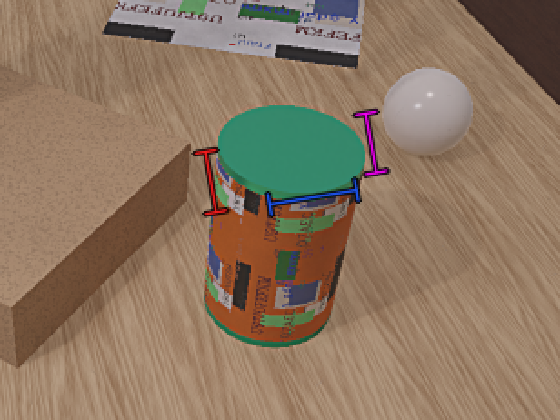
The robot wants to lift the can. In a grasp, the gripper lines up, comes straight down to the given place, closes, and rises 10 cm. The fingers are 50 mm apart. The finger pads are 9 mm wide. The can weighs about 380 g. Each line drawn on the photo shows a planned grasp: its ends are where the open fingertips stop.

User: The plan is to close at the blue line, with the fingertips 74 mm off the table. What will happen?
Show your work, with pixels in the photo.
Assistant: Open fingertips: (269, 204) and (356, 190)
Way in: a finger hits the can at (277, 153).
Answer: A finger hits the can on the way in.
